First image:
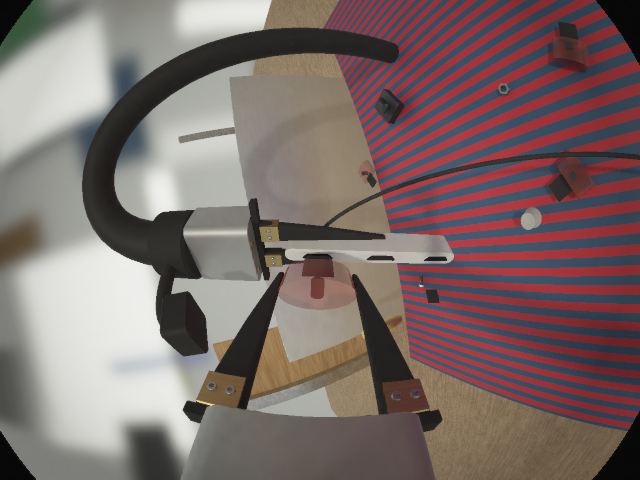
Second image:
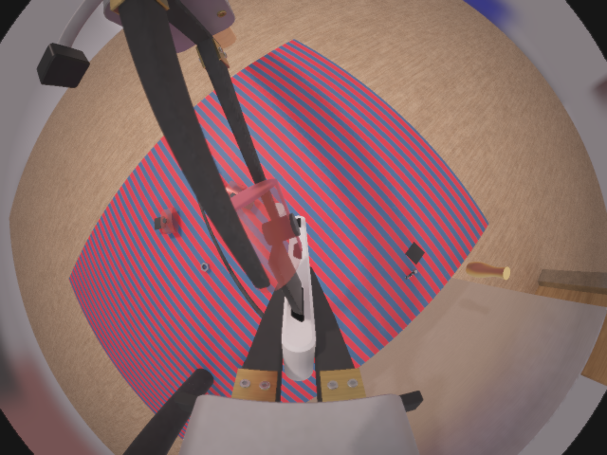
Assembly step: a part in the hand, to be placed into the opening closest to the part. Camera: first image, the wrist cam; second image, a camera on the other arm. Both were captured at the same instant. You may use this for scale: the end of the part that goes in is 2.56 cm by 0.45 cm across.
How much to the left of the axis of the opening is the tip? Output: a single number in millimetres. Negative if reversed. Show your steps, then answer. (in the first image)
Tip at [318, 258], opening at [317, 256]
Gap along the axis ≈ 1.9 mm
Pushed straight in, it lands at [318, 256]
Its miss has a component of 0.9 px to the right
Scale that way ≈ 1.11 px/mm
Offset = 0.9 / 1.11 = 0.8 mm
So: -0.8
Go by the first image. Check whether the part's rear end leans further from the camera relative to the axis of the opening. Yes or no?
No
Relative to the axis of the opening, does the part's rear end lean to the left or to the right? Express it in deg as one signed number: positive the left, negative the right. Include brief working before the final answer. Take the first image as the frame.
Tip at [318, 258]
50 mm back along its center line: [317, 288]
If it were straight, that would be at [316, 305]
The difference has a component of 0.1 px to the right
At about 1.38 px/mm, that's 0.1 / 1.38 = 0.1 mm
Its rear end leans asin(0.1 / 50) = 0° that way
So: 0
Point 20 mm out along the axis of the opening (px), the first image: [317, 273]
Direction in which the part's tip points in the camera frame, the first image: [0.03, -0.34, 0.94]
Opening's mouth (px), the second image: [297, 303]
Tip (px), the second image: [298, 299]
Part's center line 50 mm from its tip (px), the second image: [256, 211]
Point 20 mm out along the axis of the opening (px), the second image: [297, 271]
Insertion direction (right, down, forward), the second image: [0.00, 0.93, 0.37]
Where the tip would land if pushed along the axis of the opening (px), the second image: [298, 302]
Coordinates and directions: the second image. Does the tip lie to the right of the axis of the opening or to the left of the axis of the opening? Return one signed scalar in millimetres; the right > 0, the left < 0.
+0.3
